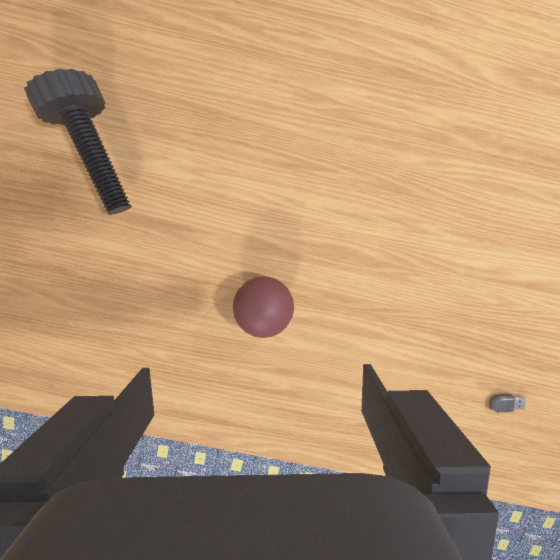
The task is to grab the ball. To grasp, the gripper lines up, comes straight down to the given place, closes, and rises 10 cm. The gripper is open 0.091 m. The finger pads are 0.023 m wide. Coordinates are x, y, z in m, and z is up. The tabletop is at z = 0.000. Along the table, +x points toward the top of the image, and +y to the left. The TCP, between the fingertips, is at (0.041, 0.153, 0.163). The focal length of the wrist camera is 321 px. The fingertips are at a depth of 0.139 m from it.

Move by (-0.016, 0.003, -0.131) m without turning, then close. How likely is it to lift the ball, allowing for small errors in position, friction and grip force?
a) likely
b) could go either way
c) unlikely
a
